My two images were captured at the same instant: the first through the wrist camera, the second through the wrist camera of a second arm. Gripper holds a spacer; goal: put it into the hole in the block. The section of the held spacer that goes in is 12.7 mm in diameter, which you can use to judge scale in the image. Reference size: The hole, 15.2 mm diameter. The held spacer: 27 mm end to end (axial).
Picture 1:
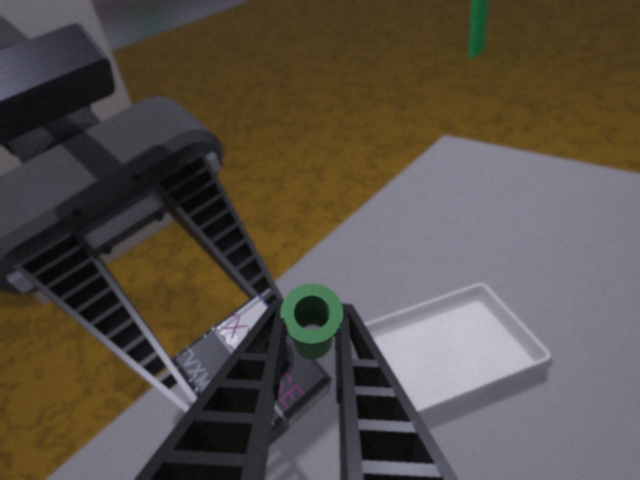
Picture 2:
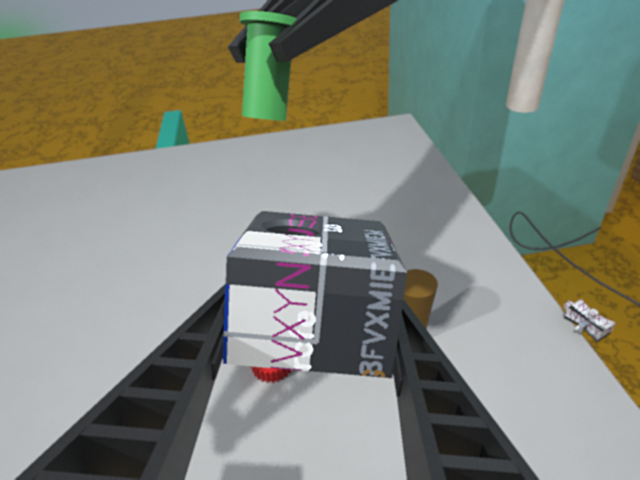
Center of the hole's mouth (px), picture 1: (270, 359)
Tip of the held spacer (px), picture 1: (312, 339)
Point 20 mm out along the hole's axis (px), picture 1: (266, 344)
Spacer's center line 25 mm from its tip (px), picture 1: (311, 314)
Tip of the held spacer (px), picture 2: (264, 118)
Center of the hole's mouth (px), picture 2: (293, 227)
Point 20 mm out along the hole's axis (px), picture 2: (298, 155)
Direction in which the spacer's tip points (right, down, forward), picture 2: [-0.11, 0.96, 0.26]
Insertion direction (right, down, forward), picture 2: [-0.09, 0.96, 0.26]
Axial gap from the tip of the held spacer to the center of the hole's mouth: 28.7 mm
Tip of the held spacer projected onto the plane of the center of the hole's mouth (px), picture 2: (259, 215)
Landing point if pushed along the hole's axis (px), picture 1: (311, 362)
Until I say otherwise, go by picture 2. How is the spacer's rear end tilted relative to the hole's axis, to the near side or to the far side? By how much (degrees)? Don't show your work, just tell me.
Near side, 0.3°
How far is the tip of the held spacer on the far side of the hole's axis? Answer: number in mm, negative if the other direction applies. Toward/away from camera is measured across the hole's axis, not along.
+12.0
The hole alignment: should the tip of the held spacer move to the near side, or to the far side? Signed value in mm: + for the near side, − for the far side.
+12.0
